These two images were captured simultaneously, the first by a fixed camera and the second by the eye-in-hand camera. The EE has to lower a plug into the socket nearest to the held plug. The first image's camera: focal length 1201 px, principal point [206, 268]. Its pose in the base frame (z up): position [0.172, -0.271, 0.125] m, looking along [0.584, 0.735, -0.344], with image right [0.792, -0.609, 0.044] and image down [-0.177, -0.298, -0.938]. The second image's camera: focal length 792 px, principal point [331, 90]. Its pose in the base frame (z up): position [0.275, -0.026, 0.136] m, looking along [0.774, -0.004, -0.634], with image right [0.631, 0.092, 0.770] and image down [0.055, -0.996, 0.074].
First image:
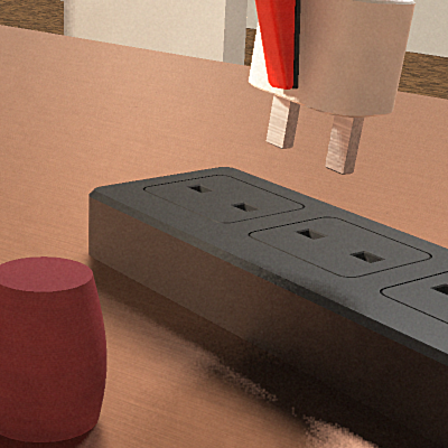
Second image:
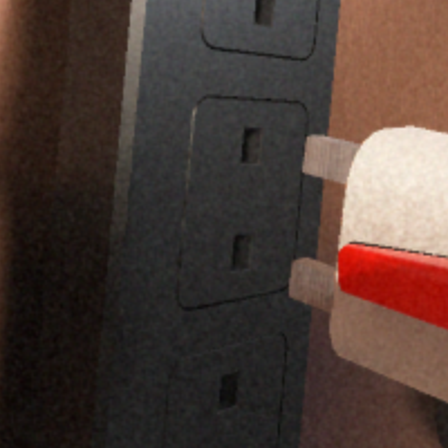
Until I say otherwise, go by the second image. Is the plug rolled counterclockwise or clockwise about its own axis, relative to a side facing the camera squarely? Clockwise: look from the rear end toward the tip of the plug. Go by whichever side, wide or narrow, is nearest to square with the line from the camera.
counterclockwise

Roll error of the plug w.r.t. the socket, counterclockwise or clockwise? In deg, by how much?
3° counterclockwise

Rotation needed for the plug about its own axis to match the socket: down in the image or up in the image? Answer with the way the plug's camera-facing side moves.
up

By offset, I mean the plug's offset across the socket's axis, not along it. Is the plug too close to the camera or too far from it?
Too close

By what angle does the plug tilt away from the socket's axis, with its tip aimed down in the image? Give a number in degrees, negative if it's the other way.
-3

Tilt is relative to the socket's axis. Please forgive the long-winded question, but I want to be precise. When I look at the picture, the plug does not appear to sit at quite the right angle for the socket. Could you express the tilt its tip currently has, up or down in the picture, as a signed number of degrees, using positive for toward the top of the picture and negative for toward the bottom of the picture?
+3°

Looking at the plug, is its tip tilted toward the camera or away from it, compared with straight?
toward

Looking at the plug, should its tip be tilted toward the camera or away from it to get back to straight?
away
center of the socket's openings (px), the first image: [338, 245]
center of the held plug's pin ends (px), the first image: [308, 158]
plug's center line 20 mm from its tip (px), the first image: [322, 82]
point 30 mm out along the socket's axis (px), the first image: [348, 137]
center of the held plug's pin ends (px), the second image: [302, 214]
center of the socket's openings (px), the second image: [247, 199]
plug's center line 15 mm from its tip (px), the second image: [374, 237]
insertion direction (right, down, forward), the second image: [-0.77, -0.07, 0.63]
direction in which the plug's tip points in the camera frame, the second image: [-0.80, -0.15, 0.58]
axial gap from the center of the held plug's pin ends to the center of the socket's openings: 25.4 mm
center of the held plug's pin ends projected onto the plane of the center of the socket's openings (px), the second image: [205, 192]
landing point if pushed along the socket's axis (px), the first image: [301, 250]
